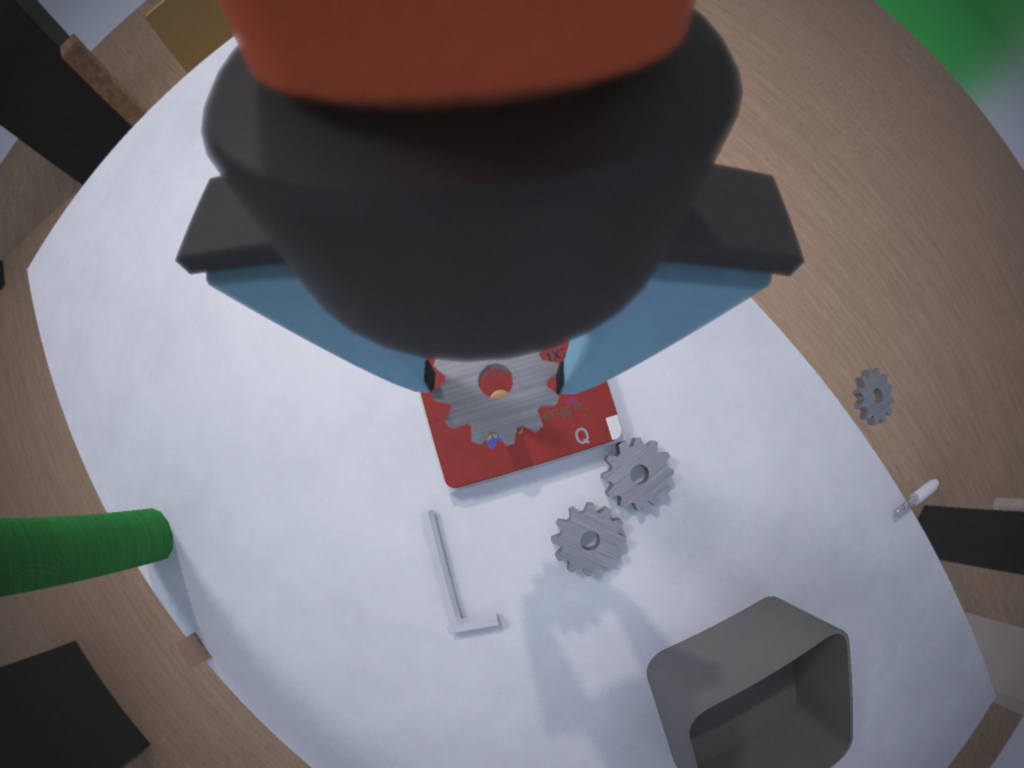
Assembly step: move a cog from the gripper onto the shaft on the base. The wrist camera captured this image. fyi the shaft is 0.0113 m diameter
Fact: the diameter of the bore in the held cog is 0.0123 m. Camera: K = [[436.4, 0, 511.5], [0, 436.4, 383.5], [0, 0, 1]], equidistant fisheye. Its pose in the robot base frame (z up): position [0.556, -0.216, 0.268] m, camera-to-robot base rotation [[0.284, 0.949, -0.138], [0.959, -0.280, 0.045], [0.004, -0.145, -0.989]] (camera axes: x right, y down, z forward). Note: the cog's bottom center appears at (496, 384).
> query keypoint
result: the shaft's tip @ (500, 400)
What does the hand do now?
It's lined up and straight, so push it straight on.
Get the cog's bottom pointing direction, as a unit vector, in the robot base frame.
[0.00, 0.00, -1.00]
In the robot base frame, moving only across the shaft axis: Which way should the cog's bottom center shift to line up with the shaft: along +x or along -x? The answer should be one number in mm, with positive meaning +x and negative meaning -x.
-0.2
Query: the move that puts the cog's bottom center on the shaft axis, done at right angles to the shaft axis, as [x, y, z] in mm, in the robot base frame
[-0.2, 0.3, 0.0]
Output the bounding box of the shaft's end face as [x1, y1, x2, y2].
[492, 392, 509, 409]
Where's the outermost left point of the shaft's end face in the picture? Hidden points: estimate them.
(492, 400)
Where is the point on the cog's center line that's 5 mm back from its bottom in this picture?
(496, 382)
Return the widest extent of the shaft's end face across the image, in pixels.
17 px
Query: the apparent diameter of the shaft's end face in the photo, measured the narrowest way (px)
17 px
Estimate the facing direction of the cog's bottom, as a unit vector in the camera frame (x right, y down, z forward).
[-0.01, 0.15, 0.99]
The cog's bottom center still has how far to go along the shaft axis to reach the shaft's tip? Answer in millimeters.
Hard to tell from nearly end-on: probably 47 to 70 mm. A side view would help.
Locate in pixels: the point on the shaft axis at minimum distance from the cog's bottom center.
(497, 383)
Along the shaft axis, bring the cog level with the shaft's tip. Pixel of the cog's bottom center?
(500, 401)
